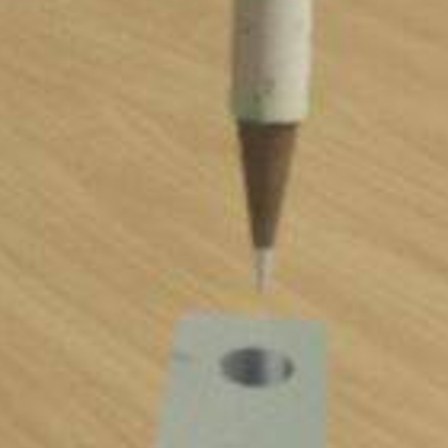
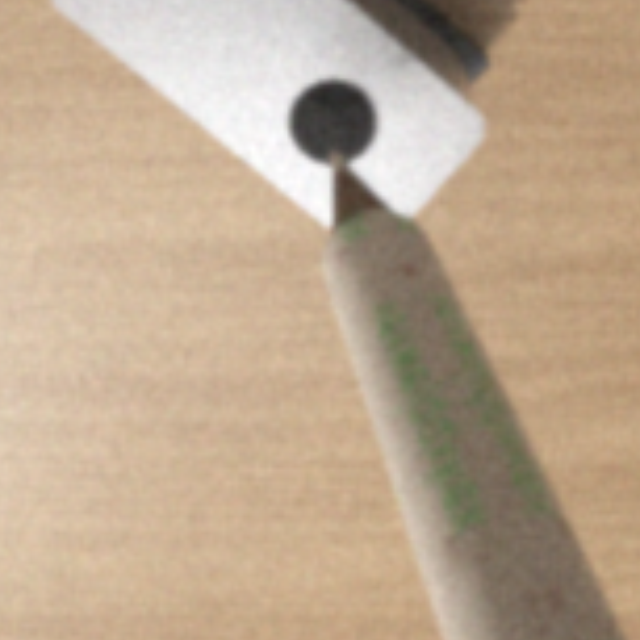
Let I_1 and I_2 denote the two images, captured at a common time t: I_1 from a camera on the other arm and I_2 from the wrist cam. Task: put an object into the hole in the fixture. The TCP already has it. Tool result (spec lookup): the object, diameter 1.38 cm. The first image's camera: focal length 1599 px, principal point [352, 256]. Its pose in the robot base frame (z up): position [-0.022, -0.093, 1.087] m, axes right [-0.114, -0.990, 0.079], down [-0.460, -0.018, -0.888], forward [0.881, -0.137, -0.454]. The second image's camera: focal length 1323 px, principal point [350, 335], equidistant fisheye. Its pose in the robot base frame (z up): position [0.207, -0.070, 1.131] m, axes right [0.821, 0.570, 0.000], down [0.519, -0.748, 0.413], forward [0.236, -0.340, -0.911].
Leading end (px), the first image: [261, 289]
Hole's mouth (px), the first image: [255, 366]
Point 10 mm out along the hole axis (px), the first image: [258, 320]
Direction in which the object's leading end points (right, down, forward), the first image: [-0.05, 0.96, 0.27]
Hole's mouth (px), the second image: [332, 122]
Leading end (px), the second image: [335, 157]
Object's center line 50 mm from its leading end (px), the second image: [407, 330]
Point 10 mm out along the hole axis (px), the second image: [331, 140]
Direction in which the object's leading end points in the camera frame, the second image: [-0.17, -0.50, 0.85]
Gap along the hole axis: 16 mm
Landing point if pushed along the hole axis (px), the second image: [336, 127]
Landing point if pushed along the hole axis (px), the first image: [257, 364]
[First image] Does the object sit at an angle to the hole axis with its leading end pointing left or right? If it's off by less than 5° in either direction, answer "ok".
ok
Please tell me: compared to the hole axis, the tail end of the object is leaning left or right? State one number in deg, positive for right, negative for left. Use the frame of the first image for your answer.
-1.5
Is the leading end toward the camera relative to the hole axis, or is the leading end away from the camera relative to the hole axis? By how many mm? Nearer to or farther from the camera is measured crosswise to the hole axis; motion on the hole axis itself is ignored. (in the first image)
Away, 1 mm
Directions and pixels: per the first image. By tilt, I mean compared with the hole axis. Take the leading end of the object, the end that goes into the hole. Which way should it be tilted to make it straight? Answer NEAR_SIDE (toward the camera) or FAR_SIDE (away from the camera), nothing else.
FAR_SIDE
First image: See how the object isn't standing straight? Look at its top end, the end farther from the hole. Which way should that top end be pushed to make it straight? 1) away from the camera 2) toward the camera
2
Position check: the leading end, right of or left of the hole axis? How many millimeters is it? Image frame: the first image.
0 mm
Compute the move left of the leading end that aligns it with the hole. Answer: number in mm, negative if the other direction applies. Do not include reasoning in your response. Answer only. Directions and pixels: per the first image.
0
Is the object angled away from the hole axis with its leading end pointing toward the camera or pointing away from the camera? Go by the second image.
Toward
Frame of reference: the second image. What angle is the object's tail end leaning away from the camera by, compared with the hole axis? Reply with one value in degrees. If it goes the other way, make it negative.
5.9
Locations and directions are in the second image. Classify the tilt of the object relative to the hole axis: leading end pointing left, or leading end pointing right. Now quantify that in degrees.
Left, 10.1°
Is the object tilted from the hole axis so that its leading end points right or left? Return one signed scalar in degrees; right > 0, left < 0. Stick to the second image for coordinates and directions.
-10.1
